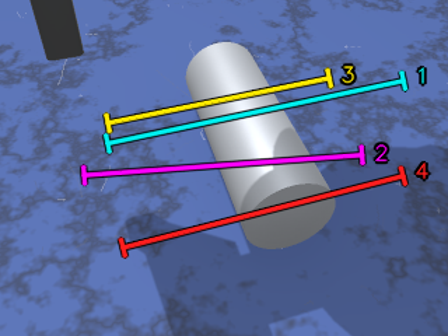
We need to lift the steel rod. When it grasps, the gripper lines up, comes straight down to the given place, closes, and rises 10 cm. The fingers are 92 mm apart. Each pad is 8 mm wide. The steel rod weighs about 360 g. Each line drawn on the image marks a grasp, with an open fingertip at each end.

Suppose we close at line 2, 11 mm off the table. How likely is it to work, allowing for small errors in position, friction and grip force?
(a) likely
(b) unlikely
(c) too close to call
a
